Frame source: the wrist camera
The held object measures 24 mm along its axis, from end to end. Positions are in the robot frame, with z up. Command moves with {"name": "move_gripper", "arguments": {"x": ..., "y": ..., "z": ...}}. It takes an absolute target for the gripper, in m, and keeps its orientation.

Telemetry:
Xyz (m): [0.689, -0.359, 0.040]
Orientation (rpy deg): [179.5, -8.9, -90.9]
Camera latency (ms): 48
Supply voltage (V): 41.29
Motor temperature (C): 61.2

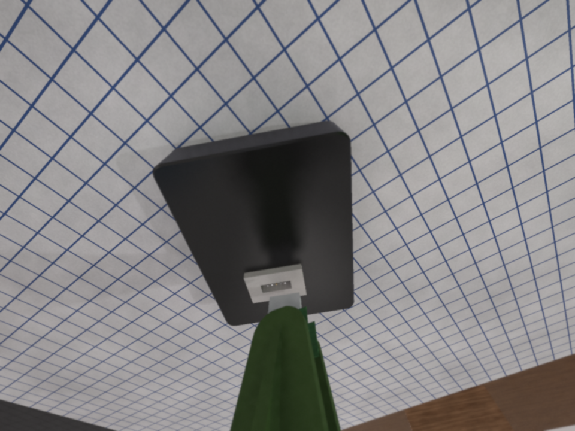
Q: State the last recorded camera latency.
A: 48 ms

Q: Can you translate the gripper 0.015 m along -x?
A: {"name": "move_gripper", "arguments": {"x": 0.674, "y": -0.359, "z": 0.040}}
